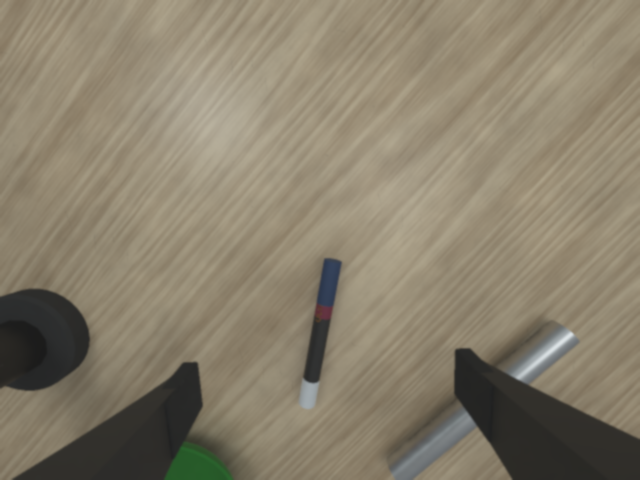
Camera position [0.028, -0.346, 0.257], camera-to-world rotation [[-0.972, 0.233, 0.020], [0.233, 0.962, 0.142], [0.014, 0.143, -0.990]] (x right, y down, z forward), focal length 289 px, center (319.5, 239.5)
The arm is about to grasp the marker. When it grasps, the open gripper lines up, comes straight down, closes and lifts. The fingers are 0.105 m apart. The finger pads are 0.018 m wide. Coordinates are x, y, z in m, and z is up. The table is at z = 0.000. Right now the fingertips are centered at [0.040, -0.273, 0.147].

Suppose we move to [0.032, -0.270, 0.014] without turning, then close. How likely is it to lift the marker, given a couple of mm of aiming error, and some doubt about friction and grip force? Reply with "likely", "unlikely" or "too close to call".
unlikely

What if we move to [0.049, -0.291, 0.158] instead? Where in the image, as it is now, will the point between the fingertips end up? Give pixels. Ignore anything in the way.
[293, 358]

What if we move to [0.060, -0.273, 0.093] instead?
[291, 329]
